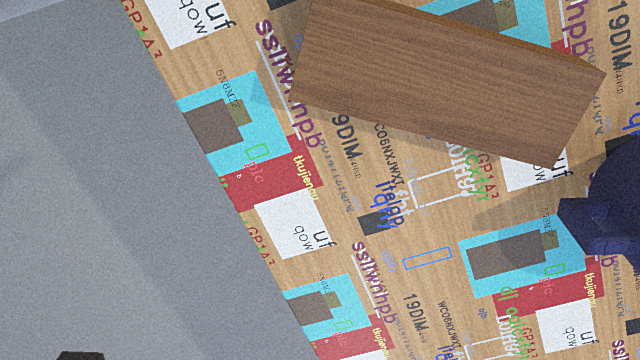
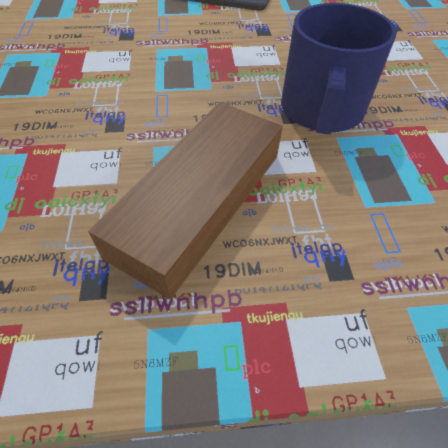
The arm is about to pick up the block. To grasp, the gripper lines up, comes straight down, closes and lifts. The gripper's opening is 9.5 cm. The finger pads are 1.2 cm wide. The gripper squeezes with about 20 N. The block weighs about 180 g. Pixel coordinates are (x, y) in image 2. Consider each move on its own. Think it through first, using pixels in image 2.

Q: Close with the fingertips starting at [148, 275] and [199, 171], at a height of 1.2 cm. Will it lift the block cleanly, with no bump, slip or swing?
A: Way in: a finger hits the block at [134, 256].
Answer: No

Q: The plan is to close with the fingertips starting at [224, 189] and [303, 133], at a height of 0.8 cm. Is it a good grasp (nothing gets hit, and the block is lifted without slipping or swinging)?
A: Way in: a finger hits the mug at [330, 75].
Answer: No.

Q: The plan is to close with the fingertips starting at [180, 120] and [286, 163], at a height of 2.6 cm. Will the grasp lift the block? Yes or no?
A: Way in: clear.
The fingers overlap it by 0.7 cm from their tips.
Width at the pads: 5.7 cm
Once gripped, the pads press on it head-on.
Weight: about 180 g
Center of mass: [198, 188], 4.7 cm horizontally from the middle of where it's gripped
The pads can hold that.
Answer: Yes

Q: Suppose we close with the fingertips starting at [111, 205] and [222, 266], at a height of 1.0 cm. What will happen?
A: Way in: clear.
The fingers overlap it by 2.3 cm from their tips.
Width at the pads: 5.7 cm
Once gripped, the pads press on it head-on.
Weight: about 180 g
Center of mass: [198, 188], 4.3 cm horizontally from the middle of where it's gripped
The pads can hold that.
Answer: It's held firmly, and lifts cleanly.

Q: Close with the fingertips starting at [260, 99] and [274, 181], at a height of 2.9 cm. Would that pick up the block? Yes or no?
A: Way in: clear.
The fingers overlap it by 0.4 cm from their tips.
They meet a corner or a slope.
That's too steep for friction to hold.
Answer: No

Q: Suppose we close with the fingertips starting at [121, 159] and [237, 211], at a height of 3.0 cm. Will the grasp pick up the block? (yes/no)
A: Way in: clear.
The fingers overlap it by 0.3 cm from their tips.
Width at the pads: 5.7 cm
Once gripped, the pads press on it head-on.
Weight: about 180 g
Center of mass: [198, 188], 1.5 cm horizontally from the middle of where it's gripped
The pads can hold that.
Answer: yes
